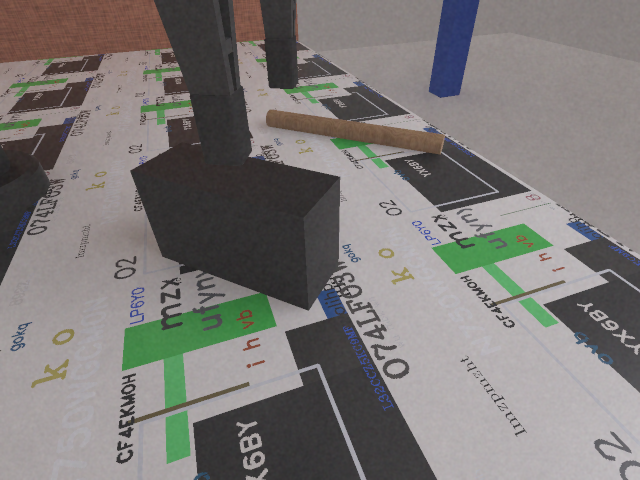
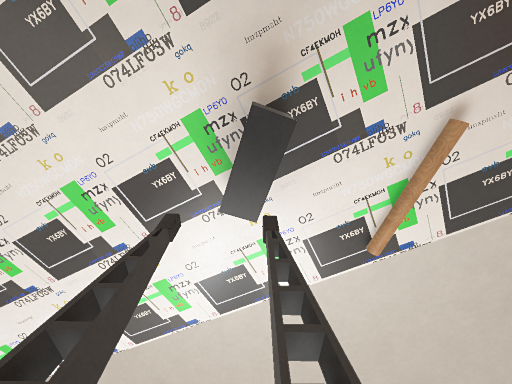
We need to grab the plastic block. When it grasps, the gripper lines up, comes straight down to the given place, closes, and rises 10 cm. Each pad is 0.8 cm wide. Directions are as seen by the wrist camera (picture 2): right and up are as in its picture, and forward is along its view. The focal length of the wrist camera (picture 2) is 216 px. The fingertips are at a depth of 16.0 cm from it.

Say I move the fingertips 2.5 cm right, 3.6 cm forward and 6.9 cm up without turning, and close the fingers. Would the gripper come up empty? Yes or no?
No

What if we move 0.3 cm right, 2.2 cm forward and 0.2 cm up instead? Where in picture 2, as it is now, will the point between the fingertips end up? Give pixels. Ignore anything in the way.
[229, 215]

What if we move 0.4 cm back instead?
[220, 221]
